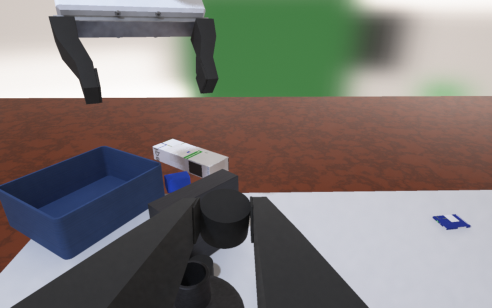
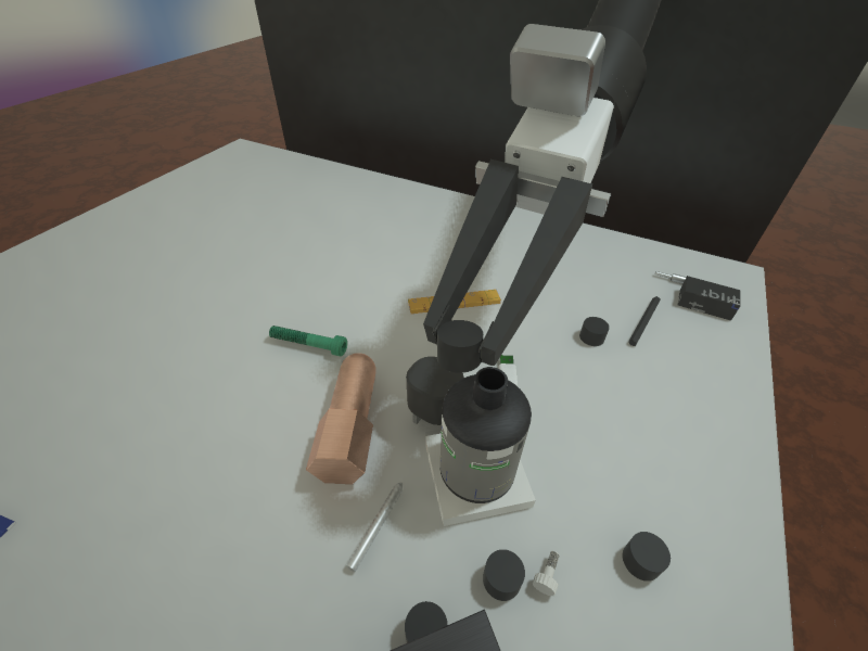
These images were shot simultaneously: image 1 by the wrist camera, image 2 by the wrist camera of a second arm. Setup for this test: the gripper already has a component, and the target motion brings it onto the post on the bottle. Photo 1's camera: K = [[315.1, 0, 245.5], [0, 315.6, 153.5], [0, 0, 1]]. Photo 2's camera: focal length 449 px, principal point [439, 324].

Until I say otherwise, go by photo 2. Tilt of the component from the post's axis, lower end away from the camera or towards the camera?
Towards
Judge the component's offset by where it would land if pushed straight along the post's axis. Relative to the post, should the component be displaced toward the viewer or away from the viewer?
Away from the viewer
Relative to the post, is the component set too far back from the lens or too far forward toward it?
Too far forward toward the lens, 4.4 mm.
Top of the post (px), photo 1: [190, 273]
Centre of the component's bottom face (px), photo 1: [224, 230]
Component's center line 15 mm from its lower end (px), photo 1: [225, 208]
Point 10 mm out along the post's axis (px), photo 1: [188, 258]
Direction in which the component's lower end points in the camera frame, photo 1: [-0.08, 0.84, 0.53]
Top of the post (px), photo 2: [491, 379]
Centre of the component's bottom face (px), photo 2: [459, 358]
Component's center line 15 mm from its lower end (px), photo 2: [460, 336]
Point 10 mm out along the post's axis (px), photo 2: [493, 367]
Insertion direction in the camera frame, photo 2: [-0.02, 0.72, 0.69]
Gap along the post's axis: 18.8 mm
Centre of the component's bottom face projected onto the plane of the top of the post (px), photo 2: [457, 380]
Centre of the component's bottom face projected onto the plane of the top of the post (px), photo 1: [225, 259]
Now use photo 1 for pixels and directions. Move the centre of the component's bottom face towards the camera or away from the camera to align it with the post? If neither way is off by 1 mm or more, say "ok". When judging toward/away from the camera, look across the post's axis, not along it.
Towards
